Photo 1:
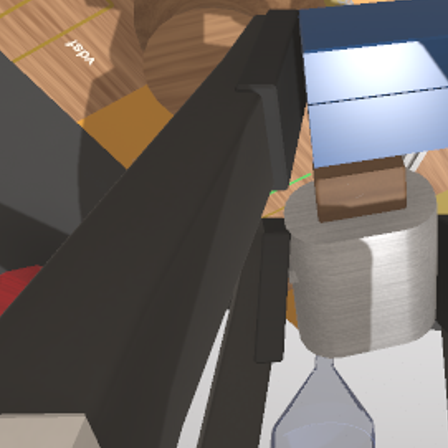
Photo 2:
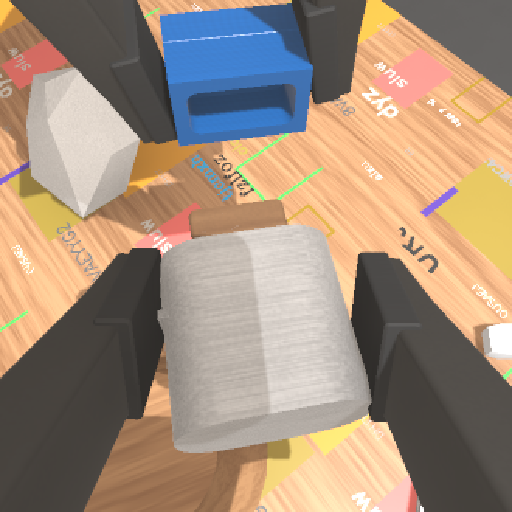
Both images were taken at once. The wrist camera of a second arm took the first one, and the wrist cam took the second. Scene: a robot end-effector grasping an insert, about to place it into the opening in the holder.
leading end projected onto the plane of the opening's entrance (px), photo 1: [354, 92]
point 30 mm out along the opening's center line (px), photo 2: [265, 214]
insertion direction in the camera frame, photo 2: [-0.18, -0.85, 0.49]
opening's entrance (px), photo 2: [242, 109]
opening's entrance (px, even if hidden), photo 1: [388, 126]
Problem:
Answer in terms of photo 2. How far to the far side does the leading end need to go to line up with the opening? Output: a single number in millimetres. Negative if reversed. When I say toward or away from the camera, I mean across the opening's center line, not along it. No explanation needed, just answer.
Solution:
-14.1
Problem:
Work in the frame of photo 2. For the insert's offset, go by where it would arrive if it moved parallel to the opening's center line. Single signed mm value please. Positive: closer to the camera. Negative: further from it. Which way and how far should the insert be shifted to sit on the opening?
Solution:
14.1
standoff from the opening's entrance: 19.3 mm
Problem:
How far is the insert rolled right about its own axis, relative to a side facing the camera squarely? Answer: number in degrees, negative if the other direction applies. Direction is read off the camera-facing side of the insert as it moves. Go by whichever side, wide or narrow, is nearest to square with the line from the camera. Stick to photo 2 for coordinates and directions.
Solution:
4
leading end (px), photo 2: [236, 216]
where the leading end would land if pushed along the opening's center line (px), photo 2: [224, 154]
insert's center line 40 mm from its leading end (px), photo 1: [365, 284]
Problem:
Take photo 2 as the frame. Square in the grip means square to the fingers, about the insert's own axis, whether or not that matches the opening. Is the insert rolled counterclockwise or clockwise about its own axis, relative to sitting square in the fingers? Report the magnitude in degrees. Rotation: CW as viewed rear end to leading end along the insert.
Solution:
0 deg
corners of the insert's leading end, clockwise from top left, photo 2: [190, 210], [279, 198], [278, 220], [194, 232]
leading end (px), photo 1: [358, 161]
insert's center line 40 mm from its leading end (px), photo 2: [266, 377]
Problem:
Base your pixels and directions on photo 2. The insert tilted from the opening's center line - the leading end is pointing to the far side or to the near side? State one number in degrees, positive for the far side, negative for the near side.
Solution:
1
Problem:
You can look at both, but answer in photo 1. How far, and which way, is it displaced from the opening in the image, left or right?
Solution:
7.0 mm left
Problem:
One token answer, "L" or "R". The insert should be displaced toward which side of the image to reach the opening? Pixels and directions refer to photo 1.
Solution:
R
